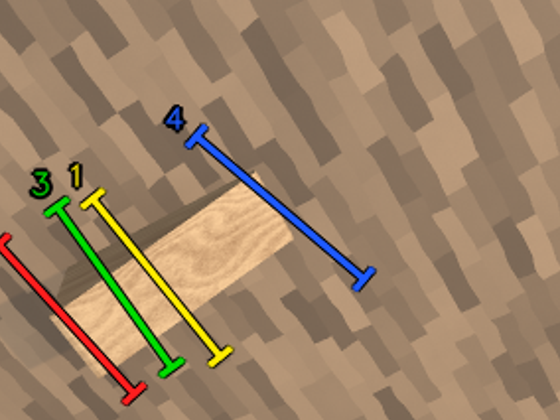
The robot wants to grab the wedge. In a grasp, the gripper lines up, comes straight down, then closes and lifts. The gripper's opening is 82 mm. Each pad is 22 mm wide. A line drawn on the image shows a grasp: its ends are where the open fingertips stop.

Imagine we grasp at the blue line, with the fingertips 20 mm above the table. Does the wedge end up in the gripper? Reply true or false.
false
